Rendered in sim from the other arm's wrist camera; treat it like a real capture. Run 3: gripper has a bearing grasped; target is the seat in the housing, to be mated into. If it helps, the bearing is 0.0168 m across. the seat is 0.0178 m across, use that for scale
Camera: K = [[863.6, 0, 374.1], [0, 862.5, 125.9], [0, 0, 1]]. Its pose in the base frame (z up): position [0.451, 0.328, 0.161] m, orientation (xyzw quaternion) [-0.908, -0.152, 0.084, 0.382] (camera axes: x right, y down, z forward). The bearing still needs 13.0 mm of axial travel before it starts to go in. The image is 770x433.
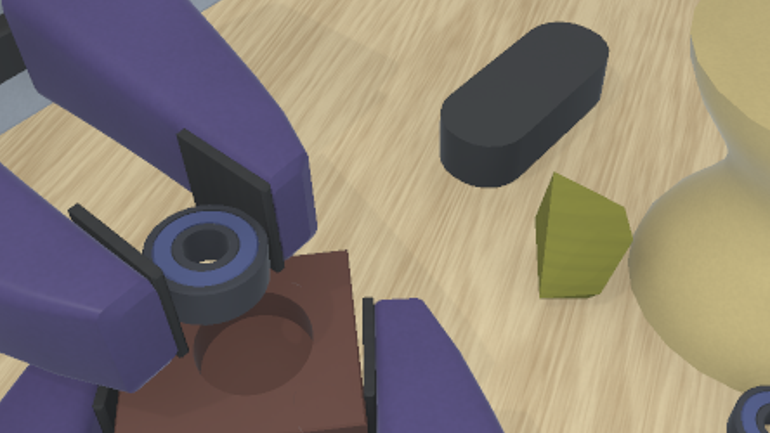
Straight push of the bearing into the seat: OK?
Not yet. Swing the bearing's tail end 6° left and 3° closer to the camera, pivoting on its leading end. Shift the bearing 0.37 cm right and 0.34 cm closer to the camera. Then guide it straight in.
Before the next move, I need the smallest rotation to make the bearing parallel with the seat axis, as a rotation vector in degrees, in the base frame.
[6, -3, 0]
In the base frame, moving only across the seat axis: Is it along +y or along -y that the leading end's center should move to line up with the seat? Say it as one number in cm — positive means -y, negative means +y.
+0.03
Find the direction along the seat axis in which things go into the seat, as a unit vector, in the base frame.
[0.01, -0.02, -1.00]
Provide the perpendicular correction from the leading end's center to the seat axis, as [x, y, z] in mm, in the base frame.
[5.0, -0.3, 0.1]
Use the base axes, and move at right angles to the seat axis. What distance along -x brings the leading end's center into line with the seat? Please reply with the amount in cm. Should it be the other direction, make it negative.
-0.50
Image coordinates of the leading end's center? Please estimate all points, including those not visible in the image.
[209, 277]
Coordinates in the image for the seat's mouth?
[253, 341]
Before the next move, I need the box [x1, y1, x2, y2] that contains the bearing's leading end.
[147, 234, 269, 325]
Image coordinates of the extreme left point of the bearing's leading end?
[148, 290]
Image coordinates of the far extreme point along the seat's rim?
[240, 294]
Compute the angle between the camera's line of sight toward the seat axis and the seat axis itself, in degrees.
35
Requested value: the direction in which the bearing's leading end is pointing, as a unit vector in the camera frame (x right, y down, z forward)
[-0.04, 0.79, 0.62]
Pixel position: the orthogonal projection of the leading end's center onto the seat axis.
[240, 288]
